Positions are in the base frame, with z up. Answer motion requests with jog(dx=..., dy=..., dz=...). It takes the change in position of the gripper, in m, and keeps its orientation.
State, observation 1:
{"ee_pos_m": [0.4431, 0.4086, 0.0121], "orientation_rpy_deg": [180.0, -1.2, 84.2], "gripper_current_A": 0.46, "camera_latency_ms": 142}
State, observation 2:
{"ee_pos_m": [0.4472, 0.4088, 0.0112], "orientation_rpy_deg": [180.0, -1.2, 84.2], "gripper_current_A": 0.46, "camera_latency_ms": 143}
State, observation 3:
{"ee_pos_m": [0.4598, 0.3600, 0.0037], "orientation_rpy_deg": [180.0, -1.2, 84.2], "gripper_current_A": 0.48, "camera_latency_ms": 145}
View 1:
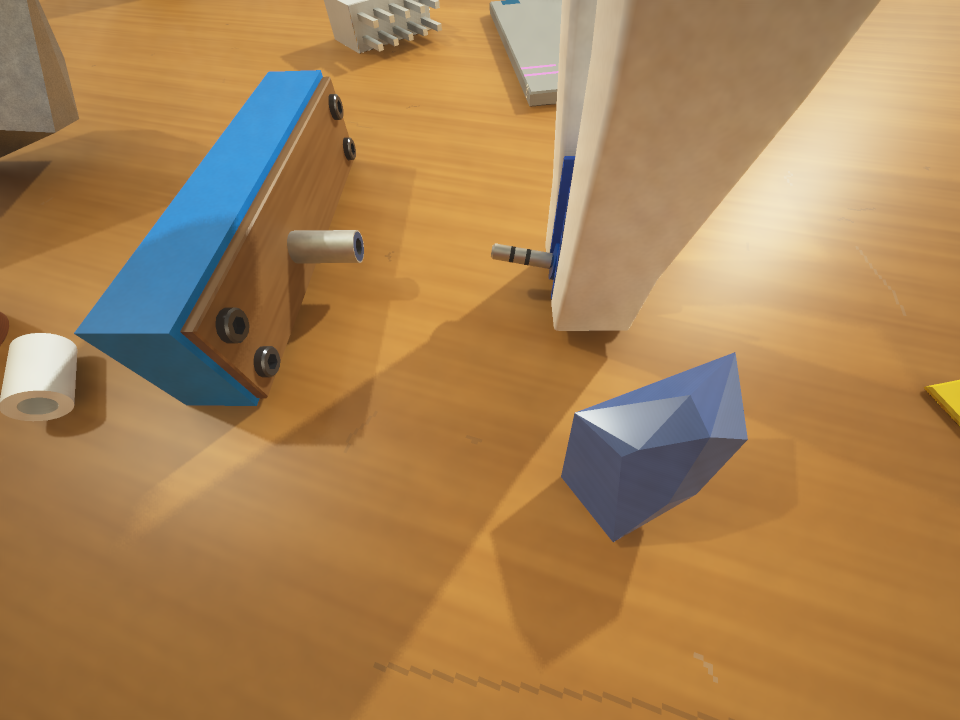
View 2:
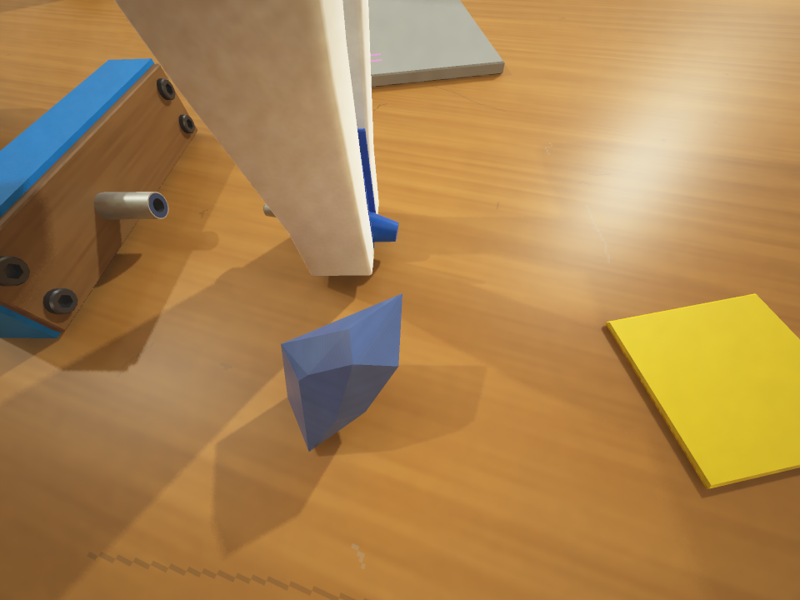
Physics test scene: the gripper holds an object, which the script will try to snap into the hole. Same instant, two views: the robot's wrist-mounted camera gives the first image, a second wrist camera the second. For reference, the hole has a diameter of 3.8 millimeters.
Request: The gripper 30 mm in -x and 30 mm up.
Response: jog(dx=-0.0300, dy=0.0000, dz=0.0300)

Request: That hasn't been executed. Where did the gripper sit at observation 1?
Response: [0.4431, 0.4086, 0.0121]
